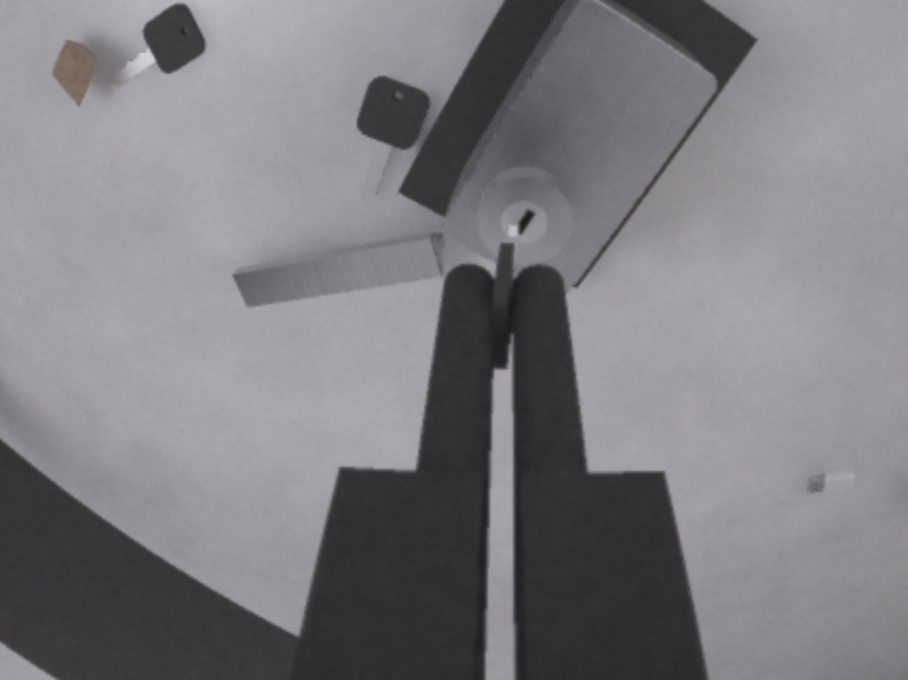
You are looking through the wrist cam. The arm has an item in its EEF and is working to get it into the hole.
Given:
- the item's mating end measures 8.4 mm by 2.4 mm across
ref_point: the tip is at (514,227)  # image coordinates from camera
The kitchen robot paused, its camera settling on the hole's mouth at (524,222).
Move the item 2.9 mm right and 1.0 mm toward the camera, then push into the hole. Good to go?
No. Turn the item 29° clockwise, as seen from its back end. Then make that move, and push it straight in.
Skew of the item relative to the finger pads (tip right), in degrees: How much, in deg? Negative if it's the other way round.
4
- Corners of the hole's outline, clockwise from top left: (527,208), (536,213), (521,235), (513,231)
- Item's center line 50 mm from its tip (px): (501,324)
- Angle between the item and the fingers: 4°
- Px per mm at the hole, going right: 3.2
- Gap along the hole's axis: 2.7 mm
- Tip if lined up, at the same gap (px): (524,226)
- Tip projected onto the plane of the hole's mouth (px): (514,223)
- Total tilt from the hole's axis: 2°
